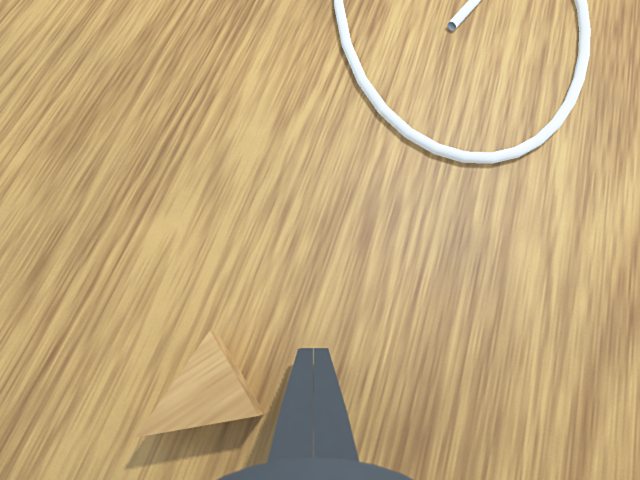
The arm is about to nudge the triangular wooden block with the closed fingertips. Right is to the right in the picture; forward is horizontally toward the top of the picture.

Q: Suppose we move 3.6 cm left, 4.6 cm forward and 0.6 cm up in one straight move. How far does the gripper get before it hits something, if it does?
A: All the way
